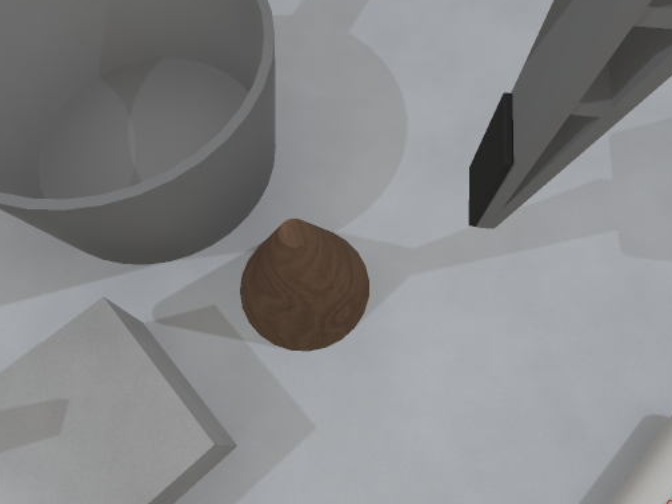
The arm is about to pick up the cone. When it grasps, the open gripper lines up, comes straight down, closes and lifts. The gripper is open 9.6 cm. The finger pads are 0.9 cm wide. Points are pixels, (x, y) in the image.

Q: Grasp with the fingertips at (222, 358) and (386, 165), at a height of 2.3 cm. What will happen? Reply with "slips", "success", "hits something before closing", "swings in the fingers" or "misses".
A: success
